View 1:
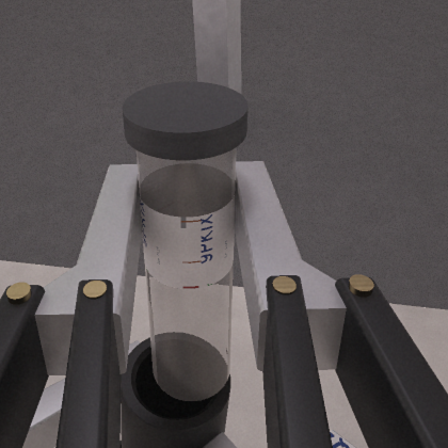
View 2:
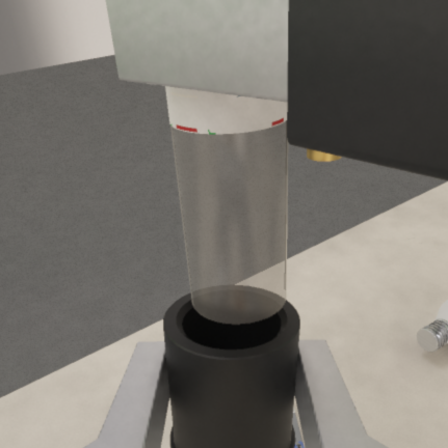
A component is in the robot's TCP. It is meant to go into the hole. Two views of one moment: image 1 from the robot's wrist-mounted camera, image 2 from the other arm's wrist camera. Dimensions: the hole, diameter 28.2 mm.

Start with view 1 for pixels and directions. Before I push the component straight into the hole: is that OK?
No. Tilt the component's rear end 4° right, pivoting on its tip. Move the component 5.2 mm left and 2.1 mm towards the camera. Then guide it straight in.
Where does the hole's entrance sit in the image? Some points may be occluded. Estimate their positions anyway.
(175,376)
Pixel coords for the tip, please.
(191,366)
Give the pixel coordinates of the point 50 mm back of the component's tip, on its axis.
(188,255)
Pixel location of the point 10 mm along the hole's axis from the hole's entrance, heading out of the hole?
(177,356)
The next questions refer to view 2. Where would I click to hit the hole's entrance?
(231,316)
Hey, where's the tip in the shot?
(239,298)
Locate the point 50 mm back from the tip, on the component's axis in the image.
(229,117)
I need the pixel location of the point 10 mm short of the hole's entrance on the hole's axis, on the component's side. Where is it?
(231,285)
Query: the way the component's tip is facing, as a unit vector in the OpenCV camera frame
[0.05, 0.82, 0.57]
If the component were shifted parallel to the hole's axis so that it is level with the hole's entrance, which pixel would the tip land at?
(239,307)
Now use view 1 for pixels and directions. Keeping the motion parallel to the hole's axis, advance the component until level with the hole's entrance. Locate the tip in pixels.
(191,372)
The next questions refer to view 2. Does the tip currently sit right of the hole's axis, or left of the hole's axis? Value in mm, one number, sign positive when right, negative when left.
2.1
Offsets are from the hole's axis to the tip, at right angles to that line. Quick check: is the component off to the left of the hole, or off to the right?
It's off to the right.
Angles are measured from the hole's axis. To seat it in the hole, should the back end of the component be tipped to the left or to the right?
right
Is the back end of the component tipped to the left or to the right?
left
